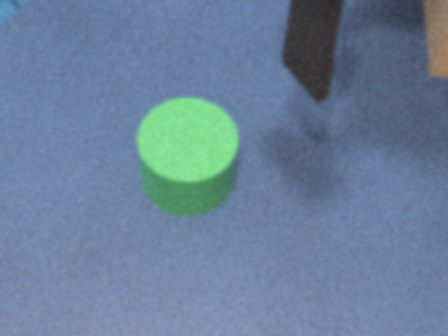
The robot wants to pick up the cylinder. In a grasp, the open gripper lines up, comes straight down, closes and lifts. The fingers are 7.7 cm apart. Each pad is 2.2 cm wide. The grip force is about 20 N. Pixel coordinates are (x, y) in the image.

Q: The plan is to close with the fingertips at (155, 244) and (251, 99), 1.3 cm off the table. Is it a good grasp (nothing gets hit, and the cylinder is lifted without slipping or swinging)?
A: Yes
